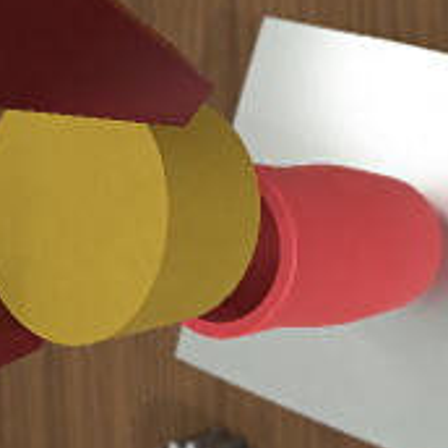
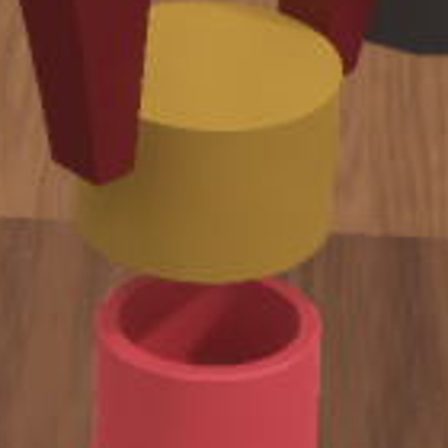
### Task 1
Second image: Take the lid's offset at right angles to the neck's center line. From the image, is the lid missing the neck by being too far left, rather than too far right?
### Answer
Yes
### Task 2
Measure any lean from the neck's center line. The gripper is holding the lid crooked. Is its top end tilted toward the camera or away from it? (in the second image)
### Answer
toward
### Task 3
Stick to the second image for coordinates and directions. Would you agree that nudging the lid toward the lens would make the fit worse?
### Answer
No
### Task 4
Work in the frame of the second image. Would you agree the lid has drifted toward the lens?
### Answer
No
